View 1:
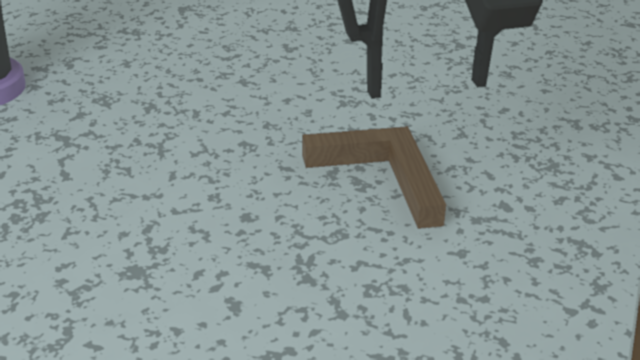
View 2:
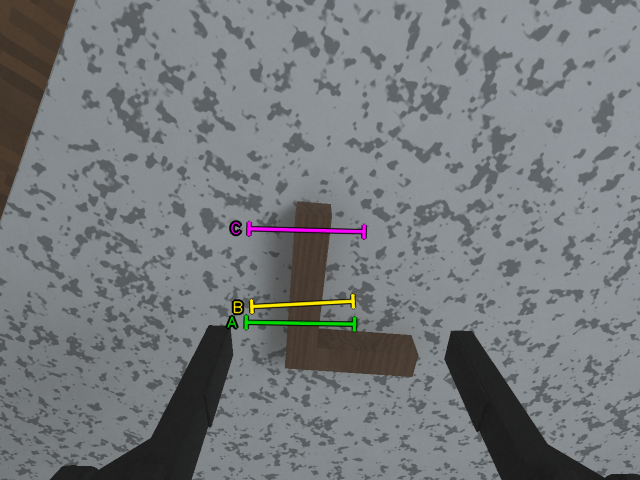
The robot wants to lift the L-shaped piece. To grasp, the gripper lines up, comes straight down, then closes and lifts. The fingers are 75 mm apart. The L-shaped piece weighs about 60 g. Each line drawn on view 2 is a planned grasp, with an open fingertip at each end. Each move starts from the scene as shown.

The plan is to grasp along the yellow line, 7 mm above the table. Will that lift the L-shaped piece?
Yes

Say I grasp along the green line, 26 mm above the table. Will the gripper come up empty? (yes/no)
yes
